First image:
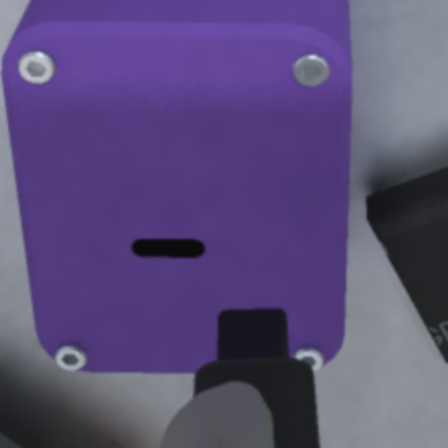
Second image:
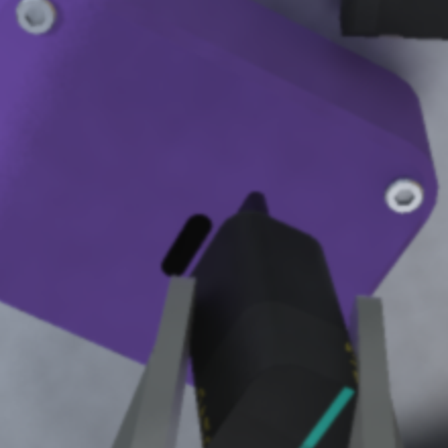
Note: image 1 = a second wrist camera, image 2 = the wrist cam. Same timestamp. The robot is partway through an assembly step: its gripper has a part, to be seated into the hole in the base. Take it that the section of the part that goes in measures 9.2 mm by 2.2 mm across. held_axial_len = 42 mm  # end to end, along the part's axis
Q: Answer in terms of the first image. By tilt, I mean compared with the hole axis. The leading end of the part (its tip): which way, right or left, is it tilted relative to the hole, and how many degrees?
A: Left, 5°
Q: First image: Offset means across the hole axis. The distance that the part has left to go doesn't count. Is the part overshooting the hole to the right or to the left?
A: right
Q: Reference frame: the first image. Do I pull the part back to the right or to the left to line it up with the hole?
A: left
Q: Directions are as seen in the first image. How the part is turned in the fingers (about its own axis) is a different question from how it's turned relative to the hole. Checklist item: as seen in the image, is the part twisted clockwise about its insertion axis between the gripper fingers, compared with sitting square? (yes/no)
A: Yes
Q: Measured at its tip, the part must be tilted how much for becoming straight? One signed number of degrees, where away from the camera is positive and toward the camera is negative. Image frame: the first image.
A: +4°
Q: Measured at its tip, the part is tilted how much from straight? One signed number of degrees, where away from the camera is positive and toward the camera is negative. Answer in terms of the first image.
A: -4°
